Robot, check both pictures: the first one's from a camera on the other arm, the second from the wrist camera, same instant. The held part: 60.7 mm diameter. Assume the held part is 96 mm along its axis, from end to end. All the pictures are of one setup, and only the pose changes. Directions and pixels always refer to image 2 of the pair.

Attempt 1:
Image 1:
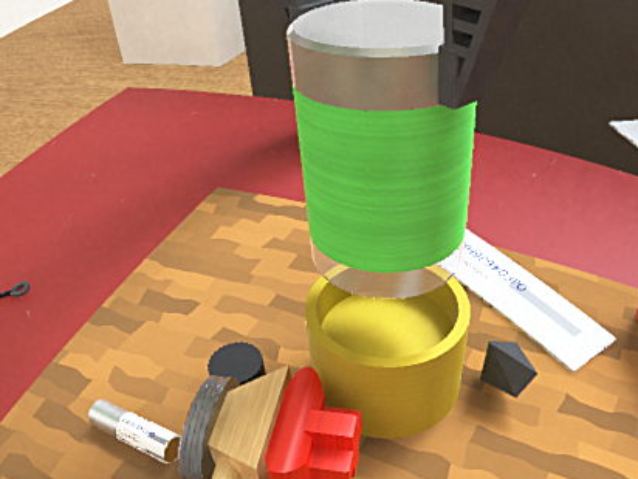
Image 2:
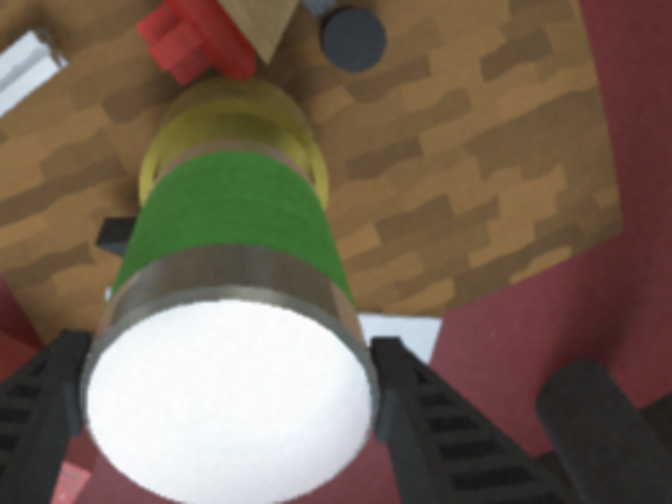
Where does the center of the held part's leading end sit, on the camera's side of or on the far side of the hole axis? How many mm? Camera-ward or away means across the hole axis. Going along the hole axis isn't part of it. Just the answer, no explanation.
0 mm

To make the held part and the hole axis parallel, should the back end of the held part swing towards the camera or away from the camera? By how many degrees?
0°

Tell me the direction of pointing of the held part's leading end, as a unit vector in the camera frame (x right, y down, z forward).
[0.01, -0.31, 0.95]

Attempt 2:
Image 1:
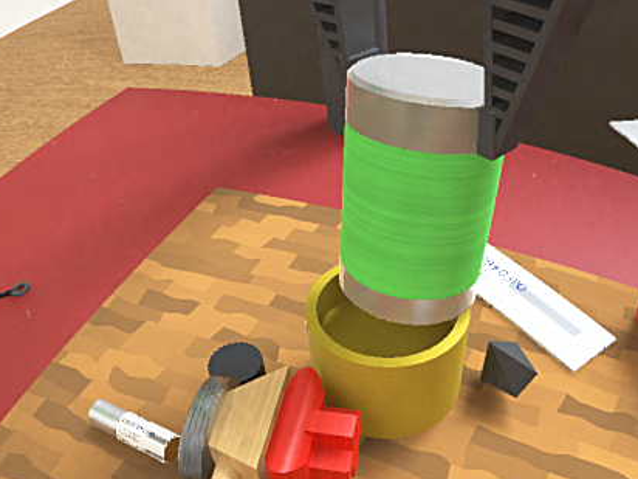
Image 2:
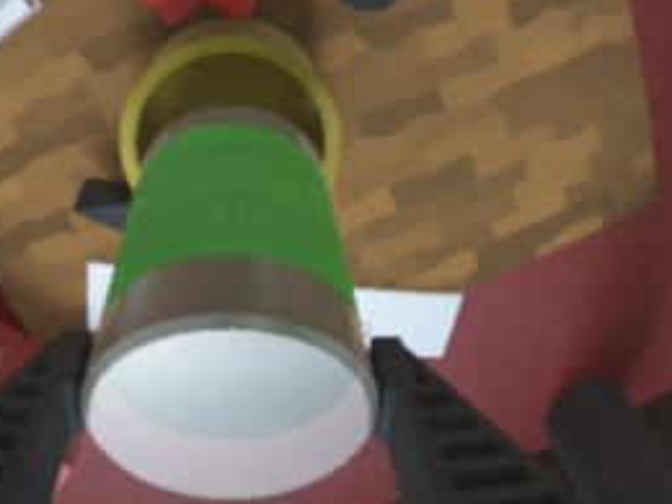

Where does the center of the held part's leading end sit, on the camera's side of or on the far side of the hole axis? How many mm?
far side, 13 mm

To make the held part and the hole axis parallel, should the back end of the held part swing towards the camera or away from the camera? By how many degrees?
towards, 7°

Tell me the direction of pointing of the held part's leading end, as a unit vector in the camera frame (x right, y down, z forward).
[0.01, -0.46, 0.89]

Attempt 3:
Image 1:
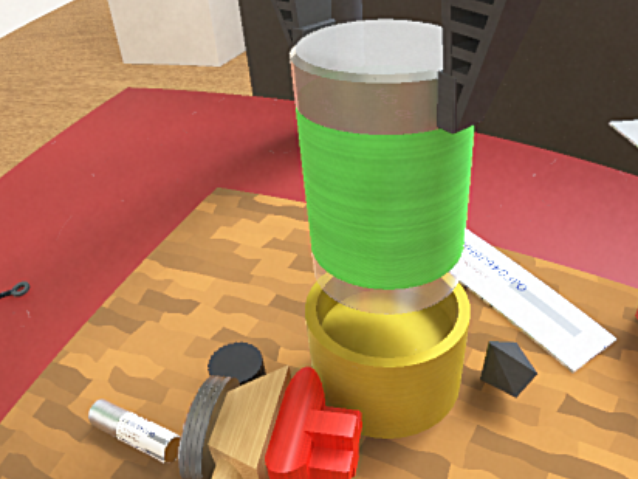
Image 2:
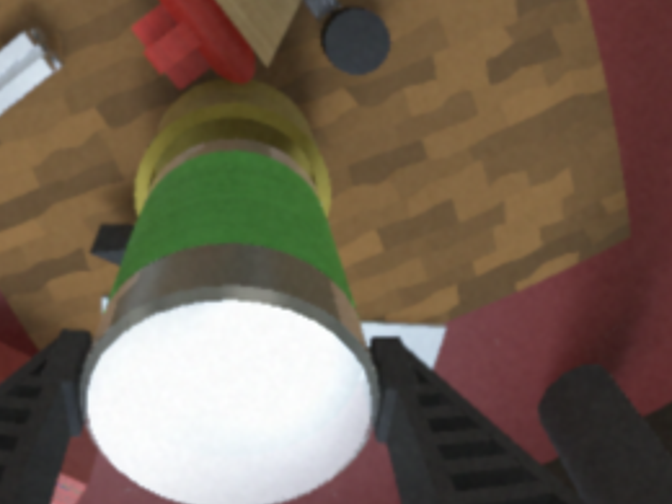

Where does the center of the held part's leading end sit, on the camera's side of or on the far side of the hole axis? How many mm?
0 mm

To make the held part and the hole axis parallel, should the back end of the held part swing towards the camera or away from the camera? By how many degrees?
0°

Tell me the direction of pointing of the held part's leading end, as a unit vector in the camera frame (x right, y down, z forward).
[0.01, -0.31, 0.95]

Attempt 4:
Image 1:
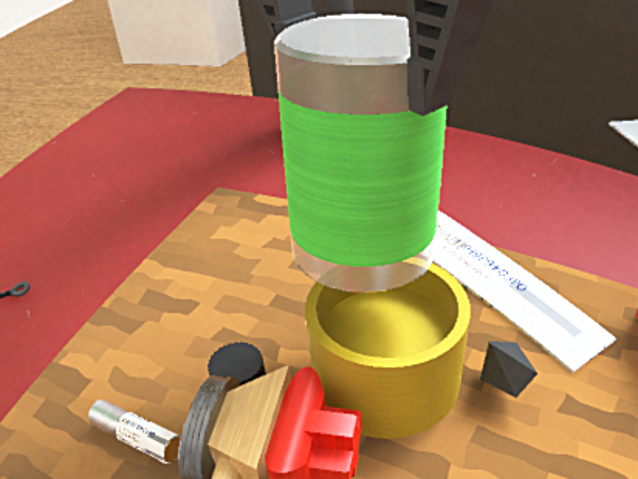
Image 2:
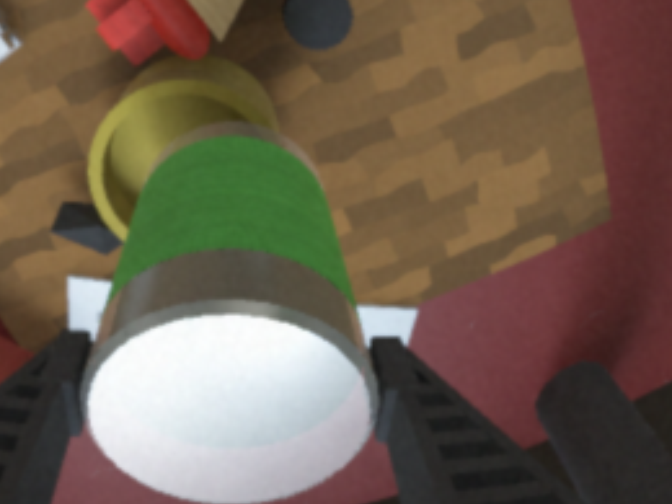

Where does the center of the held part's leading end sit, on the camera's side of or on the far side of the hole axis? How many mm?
0 mm

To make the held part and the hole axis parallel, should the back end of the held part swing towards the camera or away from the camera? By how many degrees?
towards, 3°

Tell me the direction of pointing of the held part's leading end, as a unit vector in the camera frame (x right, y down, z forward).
[0.01, -0.39, 0.92]
